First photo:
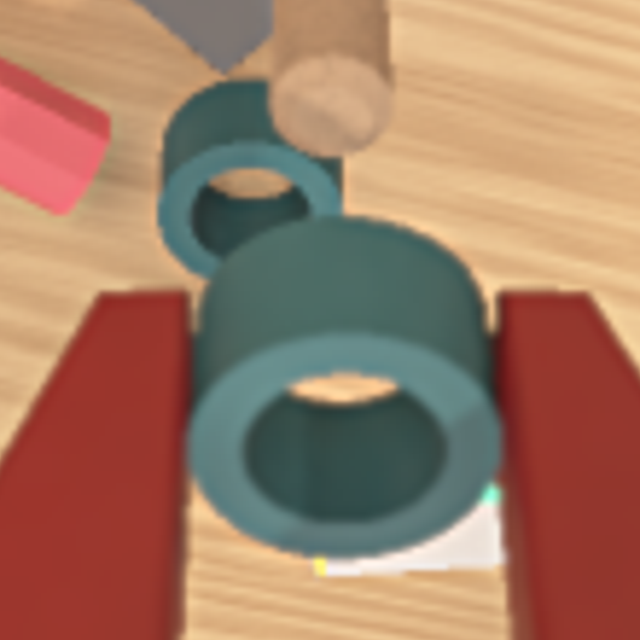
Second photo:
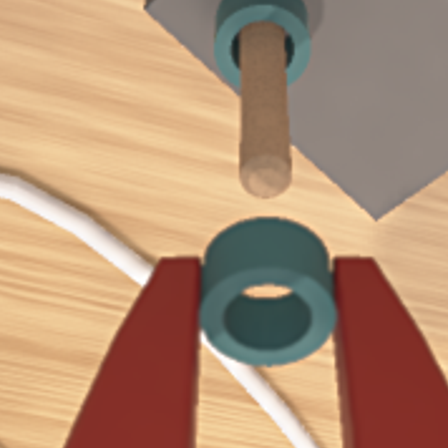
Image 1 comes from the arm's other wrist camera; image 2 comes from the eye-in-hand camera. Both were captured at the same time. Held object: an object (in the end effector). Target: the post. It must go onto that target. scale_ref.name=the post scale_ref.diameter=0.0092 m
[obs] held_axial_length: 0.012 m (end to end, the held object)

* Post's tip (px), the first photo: (332, 119)
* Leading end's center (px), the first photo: (341, 328)
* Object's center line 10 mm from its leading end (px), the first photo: (344, 430)
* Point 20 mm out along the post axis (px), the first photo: (336, 292)
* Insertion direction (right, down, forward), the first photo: [0.00, -0.68, 0.73]
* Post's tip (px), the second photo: (266, 182)
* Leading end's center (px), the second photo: (266, 266)
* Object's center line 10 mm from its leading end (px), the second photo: (267, 309)
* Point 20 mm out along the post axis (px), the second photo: (268, 257)
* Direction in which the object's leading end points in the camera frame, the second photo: [0.00, -0.68, 0.73]
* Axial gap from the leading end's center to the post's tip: 23.0 mm
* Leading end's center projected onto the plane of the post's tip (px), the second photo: (264, 179)
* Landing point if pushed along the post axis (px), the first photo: (336, 127)
